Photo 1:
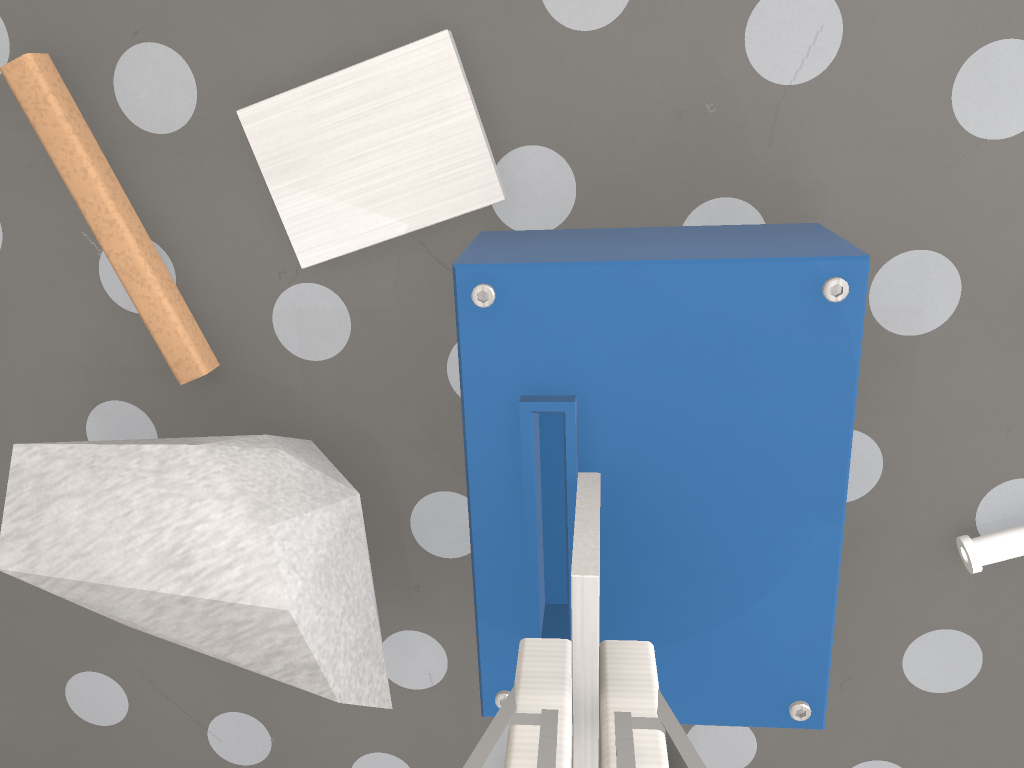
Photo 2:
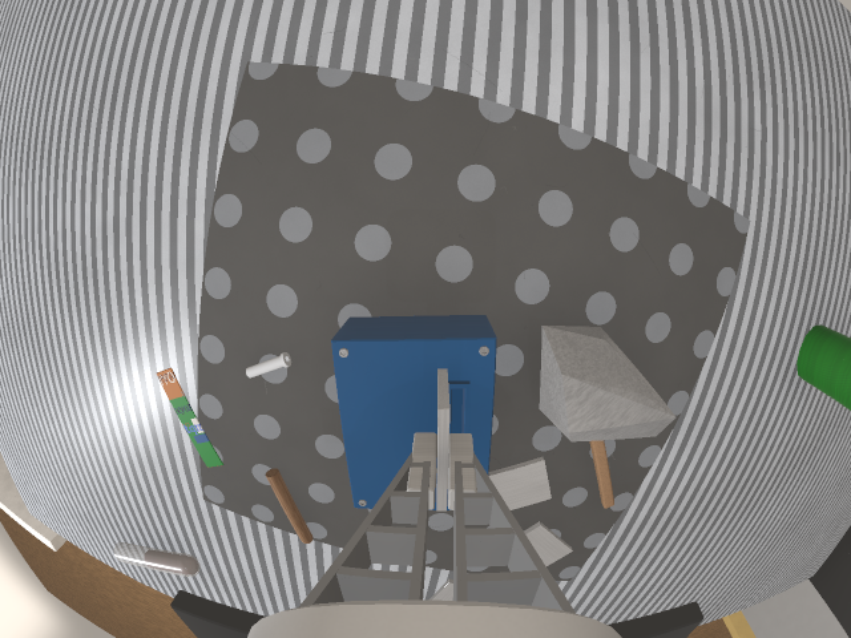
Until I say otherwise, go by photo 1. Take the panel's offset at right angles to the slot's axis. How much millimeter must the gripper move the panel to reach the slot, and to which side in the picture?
8.0 mm to the left
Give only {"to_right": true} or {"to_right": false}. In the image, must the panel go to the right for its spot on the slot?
{"to_right": false}
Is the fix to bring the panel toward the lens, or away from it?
Toward the lens, 10.1 mm.
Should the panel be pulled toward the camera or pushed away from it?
pulled
